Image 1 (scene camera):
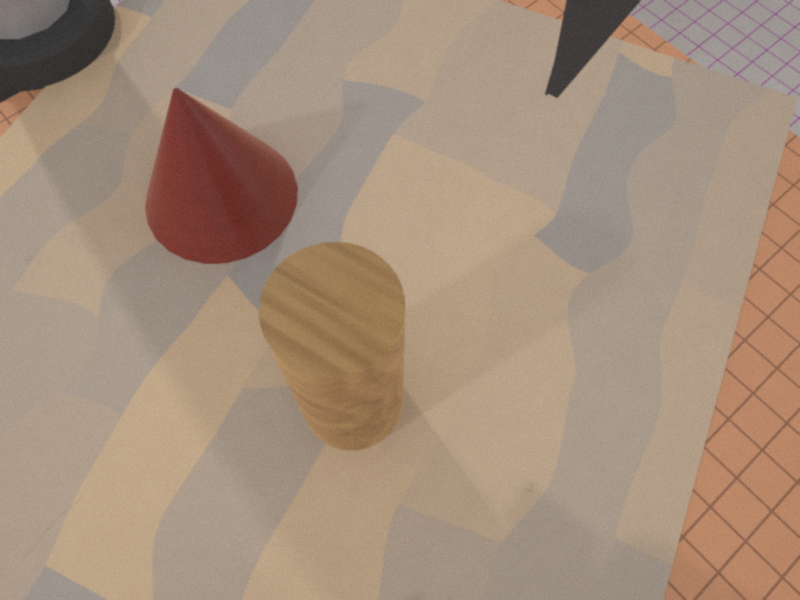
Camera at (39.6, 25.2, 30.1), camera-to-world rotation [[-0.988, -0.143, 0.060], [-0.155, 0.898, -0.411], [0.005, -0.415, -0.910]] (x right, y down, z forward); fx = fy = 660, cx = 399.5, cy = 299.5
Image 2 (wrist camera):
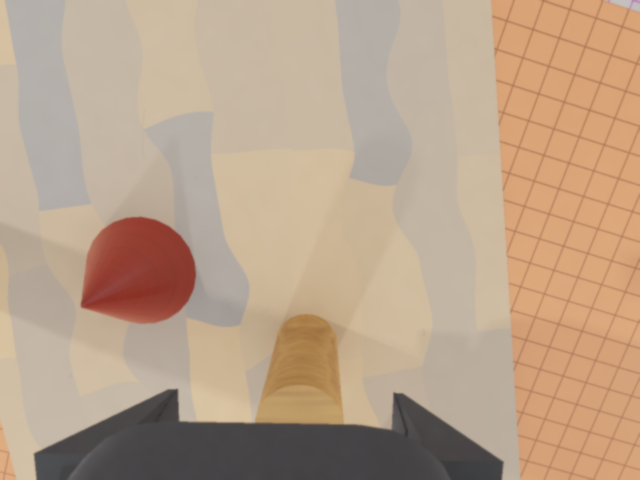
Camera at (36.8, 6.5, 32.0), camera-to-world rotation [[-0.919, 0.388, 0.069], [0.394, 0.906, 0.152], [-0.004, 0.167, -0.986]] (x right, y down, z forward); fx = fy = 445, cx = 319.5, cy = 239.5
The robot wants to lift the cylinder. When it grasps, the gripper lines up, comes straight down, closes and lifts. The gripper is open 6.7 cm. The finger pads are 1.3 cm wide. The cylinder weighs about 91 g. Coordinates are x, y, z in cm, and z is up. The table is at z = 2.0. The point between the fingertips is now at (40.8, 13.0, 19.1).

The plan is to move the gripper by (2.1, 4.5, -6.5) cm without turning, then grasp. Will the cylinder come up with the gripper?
No

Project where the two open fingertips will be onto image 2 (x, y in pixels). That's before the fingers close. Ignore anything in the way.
(225, 430) and (366, 432)

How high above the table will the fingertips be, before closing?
10.6 cm

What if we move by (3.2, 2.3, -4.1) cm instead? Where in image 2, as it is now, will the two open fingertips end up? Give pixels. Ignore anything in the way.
(165, 430) and (326, 433)

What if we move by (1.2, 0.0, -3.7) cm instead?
(181, 368) and (349, 370)

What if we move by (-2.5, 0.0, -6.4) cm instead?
(273, 310) and (421, 313)

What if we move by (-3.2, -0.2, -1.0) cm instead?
(274, 350) and (476, 354)
